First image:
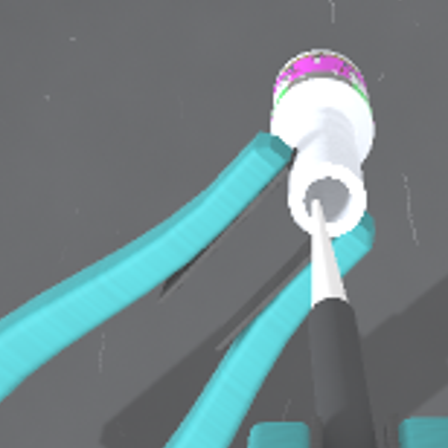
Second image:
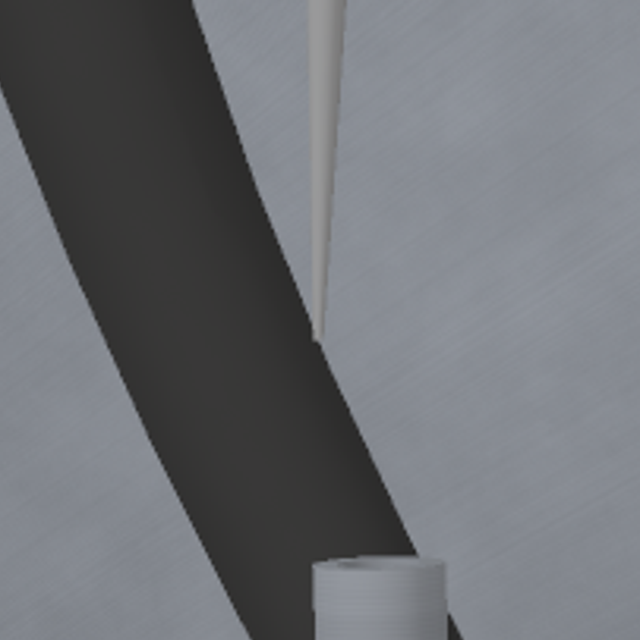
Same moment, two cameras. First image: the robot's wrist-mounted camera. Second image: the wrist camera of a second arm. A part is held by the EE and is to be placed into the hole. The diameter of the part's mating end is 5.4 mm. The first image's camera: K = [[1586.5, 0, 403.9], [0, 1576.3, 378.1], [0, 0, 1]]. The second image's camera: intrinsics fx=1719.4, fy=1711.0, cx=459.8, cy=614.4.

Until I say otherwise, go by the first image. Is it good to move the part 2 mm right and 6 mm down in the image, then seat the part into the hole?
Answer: Not yet. Swing the part's back end 3.4° up in the image, pivoting on its tip. Then make that move, and slide it straight in.
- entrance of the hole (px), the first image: [327, 200]
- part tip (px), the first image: [316, 202]
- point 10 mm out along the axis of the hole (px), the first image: [328, 215]
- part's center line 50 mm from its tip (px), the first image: [331, 314]
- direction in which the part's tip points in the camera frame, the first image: [-0.09, -0.42, 0.90]
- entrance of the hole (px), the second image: [379, 563]
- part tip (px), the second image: [318, 339]
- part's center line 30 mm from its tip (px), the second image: [325, 42]
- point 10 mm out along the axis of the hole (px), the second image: [376, 467]
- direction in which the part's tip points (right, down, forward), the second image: [-0.04, 0.99, 0.16]
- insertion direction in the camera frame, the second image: [0.02, 0.99, 0.13]
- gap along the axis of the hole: 23 mm
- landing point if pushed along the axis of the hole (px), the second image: [326, 561]
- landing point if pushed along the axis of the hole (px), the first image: [315, 169]
